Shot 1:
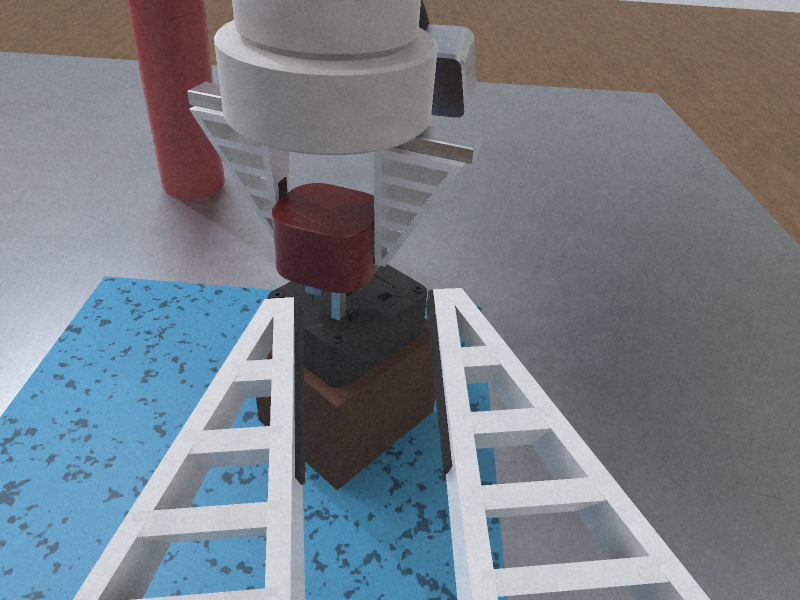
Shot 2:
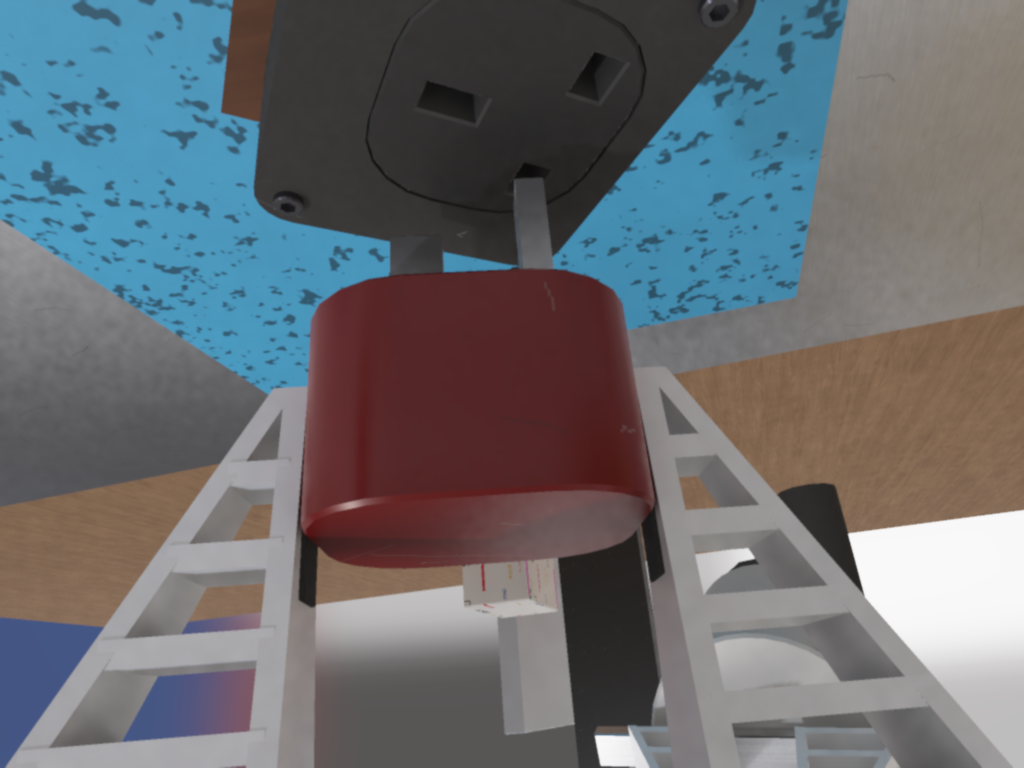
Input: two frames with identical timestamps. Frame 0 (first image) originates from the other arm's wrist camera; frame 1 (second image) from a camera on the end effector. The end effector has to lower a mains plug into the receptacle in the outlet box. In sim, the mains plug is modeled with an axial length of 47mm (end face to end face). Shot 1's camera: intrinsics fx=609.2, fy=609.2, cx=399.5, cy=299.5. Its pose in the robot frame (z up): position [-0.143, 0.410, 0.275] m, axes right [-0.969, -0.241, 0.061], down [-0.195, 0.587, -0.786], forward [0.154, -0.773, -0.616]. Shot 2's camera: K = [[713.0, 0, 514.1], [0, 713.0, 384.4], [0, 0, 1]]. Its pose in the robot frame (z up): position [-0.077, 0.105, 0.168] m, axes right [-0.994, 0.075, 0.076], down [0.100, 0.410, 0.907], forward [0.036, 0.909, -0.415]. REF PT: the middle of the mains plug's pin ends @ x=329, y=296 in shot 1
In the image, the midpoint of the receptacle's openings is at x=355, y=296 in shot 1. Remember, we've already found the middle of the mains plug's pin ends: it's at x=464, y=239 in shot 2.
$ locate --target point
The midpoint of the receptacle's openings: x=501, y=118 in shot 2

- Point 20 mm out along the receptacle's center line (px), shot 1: x=356, y=263
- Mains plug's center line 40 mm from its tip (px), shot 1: x=328, y=222
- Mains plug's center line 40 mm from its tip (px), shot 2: x=478, y=482
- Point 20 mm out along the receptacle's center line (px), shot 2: x=512, y=232
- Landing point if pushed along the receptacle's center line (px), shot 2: x=461, y=193
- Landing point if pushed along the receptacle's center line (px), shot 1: x=330, y=311
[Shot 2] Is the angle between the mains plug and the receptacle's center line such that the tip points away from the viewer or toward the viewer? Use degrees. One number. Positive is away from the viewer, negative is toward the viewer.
0
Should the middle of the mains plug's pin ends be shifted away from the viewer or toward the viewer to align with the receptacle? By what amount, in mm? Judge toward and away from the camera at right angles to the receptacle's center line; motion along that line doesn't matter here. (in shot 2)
Toward, 15.6 mm
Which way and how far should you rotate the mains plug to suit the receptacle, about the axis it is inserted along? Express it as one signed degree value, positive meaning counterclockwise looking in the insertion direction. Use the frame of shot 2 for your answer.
-23°
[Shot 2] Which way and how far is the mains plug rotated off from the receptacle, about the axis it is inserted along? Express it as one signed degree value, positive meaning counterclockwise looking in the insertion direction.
+23°
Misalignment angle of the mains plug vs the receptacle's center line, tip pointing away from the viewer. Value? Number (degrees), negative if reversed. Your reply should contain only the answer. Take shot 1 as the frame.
0
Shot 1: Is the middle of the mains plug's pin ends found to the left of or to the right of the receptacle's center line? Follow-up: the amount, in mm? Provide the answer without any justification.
Left, 12.2 mm
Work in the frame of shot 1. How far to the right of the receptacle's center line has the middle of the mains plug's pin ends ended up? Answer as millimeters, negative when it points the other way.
-12.2
